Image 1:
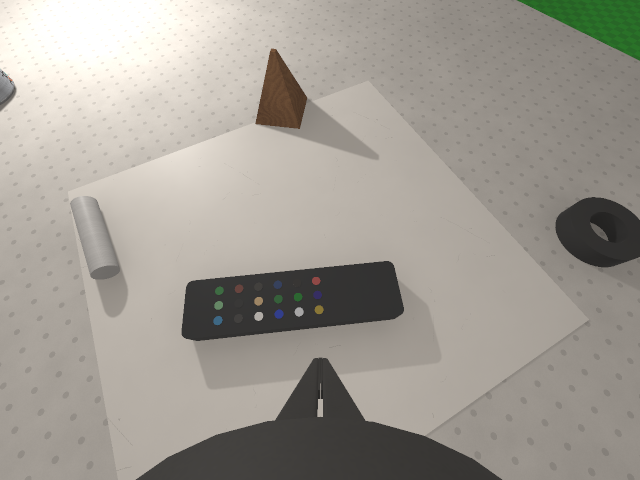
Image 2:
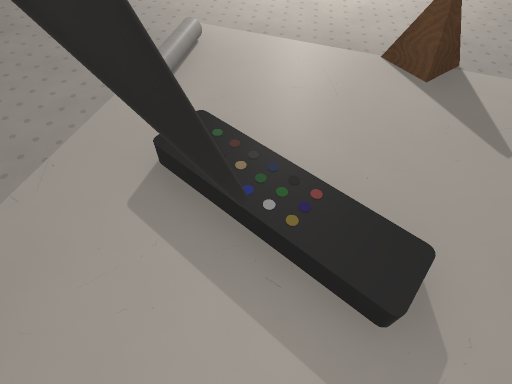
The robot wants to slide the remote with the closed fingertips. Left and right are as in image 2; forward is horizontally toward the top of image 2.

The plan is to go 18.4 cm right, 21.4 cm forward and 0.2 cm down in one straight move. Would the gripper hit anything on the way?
No
